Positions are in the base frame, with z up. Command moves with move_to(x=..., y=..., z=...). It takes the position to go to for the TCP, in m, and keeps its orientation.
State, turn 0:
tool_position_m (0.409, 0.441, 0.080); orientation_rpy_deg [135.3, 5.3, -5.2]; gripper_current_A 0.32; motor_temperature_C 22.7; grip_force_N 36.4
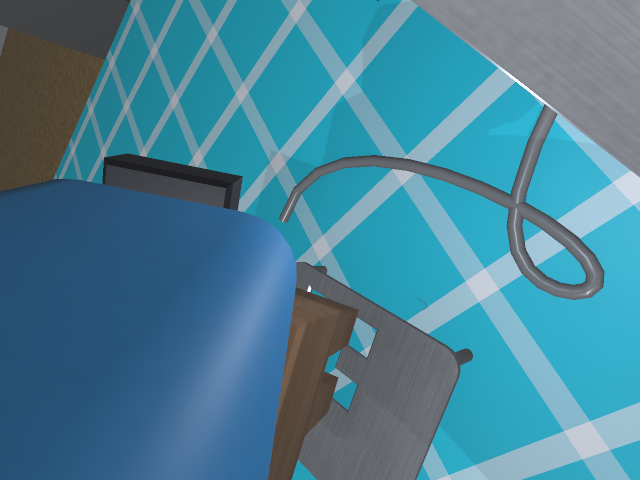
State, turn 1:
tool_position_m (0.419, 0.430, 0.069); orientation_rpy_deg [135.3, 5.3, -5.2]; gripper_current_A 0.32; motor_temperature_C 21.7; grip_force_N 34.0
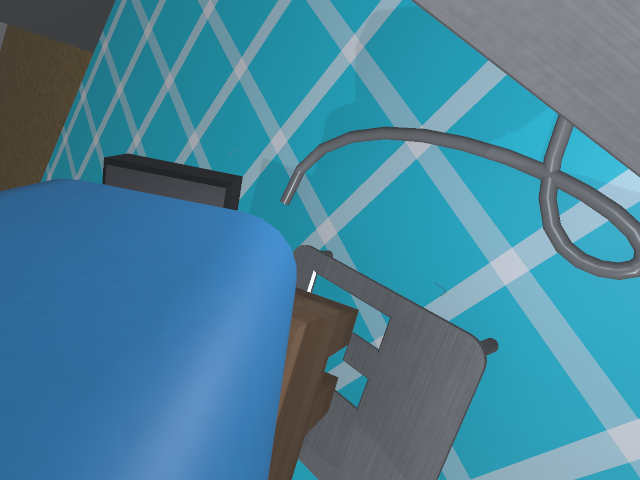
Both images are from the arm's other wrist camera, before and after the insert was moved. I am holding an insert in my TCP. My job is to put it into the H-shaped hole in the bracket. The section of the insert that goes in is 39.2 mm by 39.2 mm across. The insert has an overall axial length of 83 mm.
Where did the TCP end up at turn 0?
(0.409, 0.441, 0.080)
